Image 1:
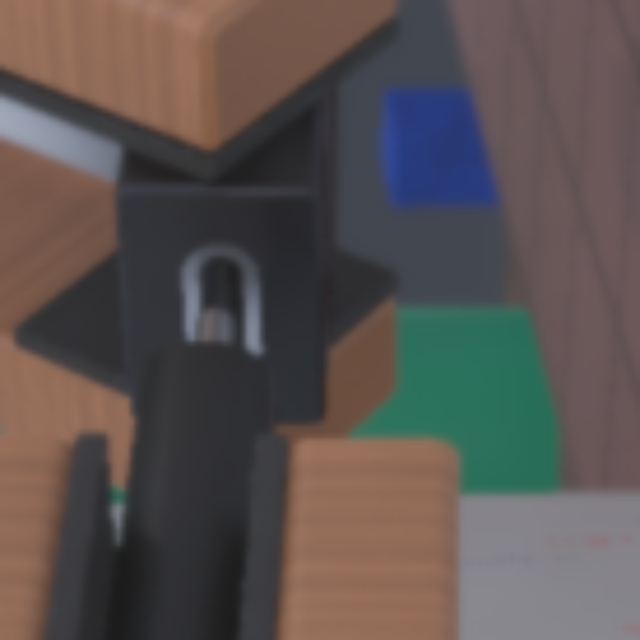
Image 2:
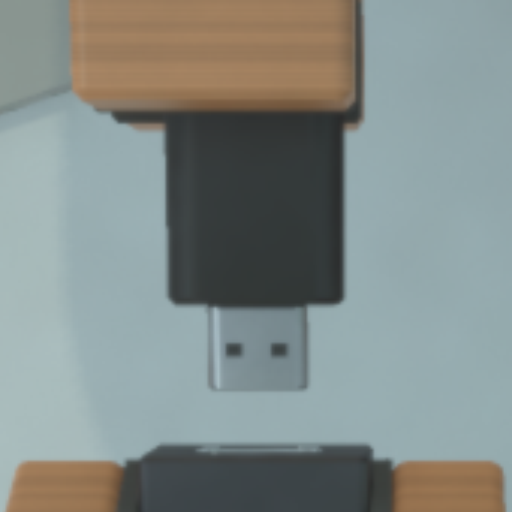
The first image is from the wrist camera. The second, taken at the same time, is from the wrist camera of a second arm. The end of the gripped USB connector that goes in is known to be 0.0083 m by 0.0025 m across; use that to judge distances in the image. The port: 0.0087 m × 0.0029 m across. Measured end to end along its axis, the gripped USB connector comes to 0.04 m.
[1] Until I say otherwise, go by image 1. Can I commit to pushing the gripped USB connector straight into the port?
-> Yes. It's lined up and straight, so guide it straight in.
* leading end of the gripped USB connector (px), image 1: (217, 360)
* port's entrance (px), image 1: (222, 312)
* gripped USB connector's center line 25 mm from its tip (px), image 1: (189, 633)
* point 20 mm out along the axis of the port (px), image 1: (201, 517)
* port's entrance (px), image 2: (259, 450)
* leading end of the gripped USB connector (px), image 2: (258, 389)
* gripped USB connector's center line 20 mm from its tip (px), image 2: (255, 143)
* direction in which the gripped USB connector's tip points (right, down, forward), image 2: [0.00, 0.99, 0.16]
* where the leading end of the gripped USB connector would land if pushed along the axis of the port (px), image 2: (259, 450)
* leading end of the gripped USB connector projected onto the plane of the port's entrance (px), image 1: (222, 312)
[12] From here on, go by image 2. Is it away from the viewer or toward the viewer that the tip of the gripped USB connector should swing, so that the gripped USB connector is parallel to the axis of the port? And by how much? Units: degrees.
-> 0 degrees
